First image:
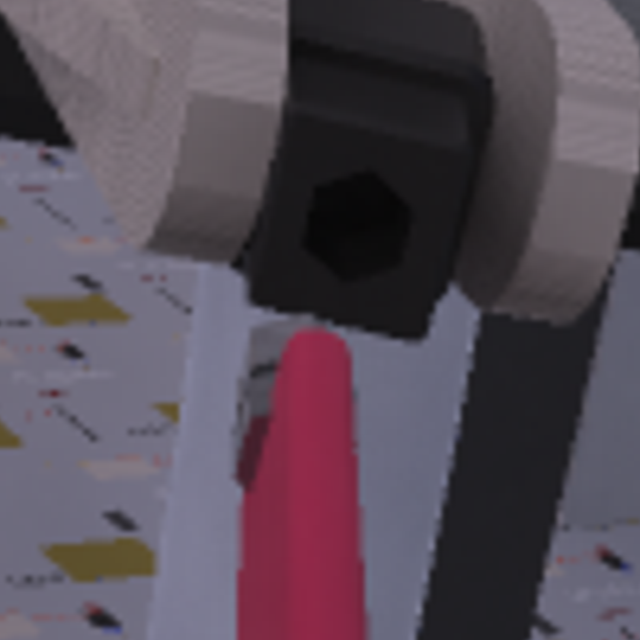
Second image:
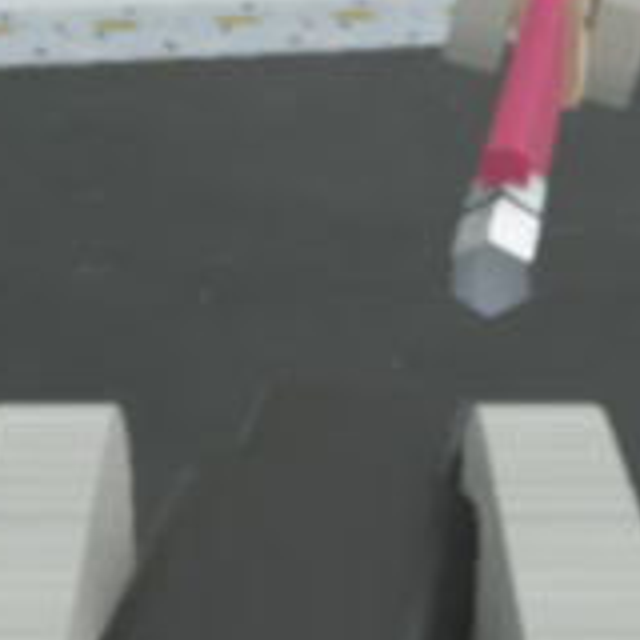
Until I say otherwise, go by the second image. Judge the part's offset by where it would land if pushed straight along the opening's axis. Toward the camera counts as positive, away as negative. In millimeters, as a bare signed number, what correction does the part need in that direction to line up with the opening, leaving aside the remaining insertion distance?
-0.7
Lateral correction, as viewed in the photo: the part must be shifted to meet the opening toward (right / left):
Left
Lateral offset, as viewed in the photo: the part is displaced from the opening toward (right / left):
Right
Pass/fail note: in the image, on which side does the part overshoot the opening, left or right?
Right
